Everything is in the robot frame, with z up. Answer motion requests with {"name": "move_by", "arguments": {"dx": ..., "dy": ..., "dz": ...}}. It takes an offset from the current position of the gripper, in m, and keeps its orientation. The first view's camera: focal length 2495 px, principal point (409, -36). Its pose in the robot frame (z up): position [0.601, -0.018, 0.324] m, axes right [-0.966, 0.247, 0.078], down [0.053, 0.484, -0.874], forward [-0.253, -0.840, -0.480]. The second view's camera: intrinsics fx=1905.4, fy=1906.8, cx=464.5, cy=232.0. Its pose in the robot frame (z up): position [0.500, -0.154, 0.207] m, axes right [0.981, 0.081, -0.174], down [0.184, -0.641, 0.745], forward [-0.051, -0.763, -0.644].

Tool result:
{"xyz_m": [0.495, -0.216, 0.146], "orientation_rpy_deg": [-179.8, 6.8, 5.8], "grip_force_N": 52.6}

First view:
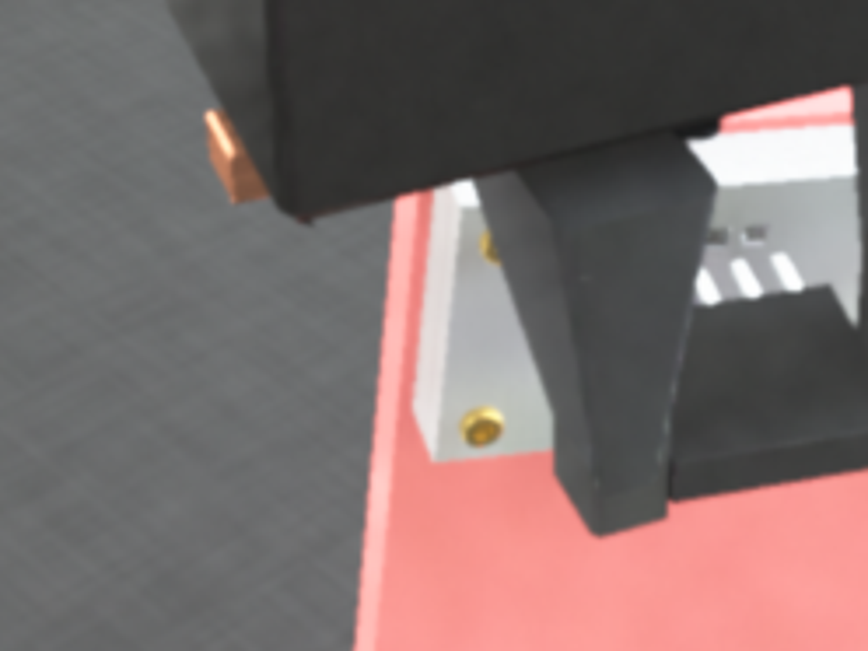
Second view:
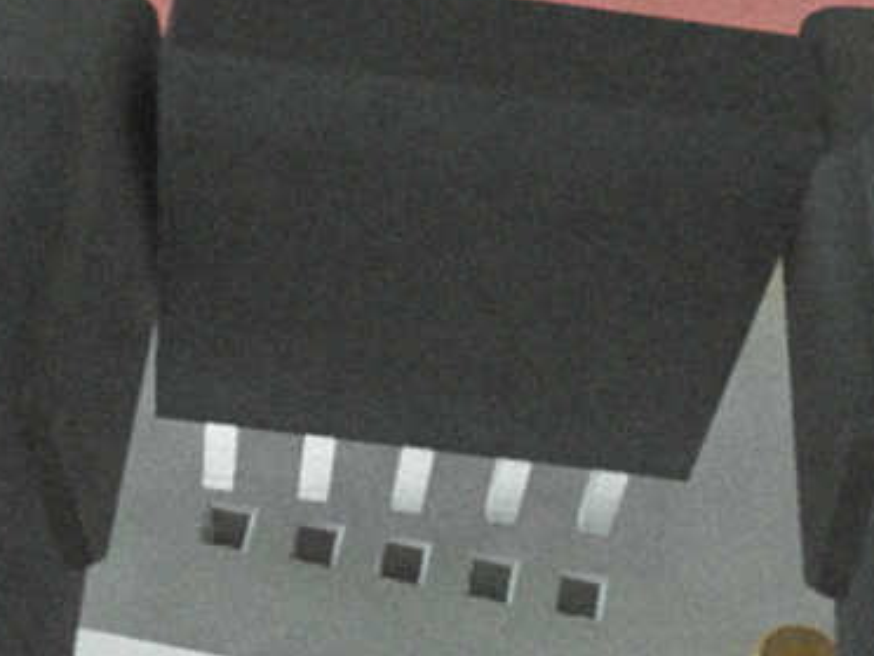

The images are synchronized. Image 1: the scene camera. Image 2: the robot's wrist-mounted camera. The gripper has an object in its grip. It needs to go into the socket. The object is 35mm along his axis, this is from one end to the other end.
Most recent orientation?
[-179.8, 6.8, 5.8]
